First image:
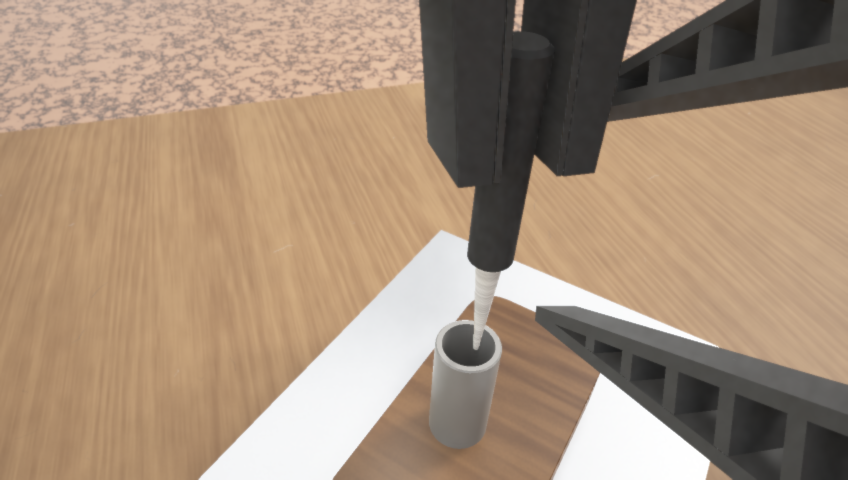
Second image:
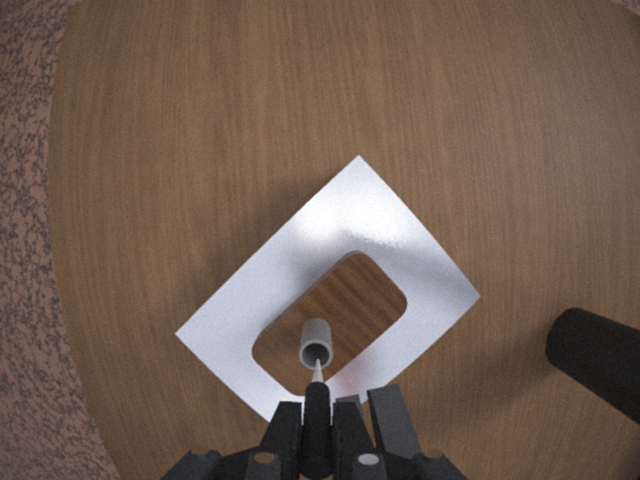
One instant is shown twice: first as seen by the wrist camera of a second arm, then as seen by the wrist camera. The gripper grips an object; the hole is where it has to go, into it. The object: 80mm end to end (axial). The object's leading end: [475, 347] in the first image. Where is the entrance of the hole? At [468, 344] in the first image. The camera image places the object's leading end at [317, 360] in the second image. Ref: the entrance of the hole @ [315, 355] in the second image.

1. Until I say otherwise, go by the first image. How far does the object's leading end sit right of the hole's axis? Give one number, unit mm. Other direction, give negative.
2.0

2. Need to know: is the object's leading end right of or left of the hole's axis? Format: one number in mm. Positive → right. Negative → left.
2.0

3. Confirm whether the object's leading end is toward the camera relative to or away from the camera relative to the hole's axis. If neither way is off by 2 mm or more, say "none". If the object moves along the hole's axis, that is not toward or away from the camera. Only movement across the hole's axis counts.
none

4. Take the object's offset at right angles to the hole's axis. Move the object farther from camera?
Yes
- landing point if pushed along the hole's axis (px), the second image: [317, 359]
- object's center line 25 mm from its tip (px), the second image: [317, 383]
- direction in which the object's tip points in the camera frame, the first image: [-0.04, 0.76, 0.65]
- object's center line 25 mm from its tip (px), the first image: [486, 278]
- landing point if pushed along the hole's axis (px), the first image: [475, 350]
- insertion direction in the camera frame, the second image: [0.00, -0.07, 1.00]
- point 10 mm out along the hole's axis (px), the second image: [315, 363]

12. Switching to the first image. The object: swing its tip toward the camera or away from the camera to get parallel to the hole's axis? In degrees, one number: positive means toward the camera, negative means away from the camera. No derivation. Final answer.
0.1

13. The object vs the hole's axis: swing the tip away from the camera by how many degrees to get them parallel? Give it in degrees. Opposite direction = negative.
-0.1
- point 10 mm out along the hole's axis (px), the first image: [472, 318]

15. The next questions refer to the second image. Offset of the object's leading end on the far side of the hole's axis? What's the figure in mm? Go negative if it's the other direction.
2.2
